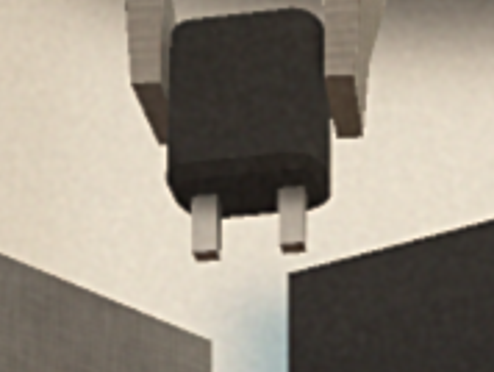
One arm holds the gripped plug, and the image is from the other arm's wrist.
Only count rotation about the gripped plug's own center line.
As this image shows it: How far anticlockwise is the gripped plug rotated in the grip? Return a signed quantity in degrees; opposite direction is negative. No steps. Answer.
3.8
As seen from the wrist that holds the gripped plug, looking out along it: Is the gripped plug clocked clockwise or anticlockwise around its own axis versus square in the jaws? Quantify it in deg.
Clockwise, 3.8°
